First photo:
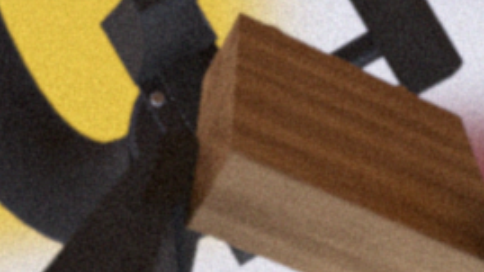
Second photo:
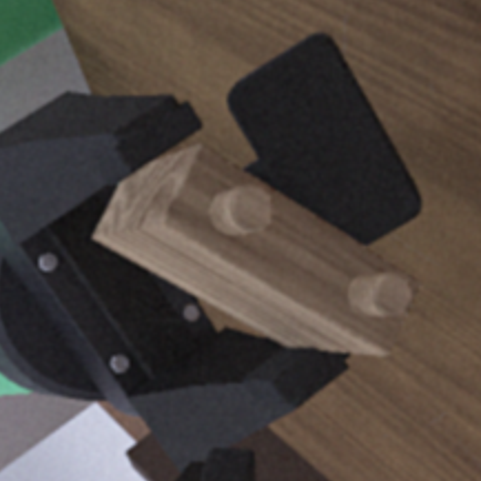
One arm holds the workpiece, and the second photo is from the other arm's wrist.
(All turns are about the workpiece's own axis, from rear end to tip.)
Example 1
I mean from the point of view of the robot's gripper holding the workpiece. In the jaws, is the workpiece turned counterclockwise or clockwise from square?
Clockwise

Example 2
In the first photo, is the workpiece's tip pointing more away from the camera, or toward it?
Away
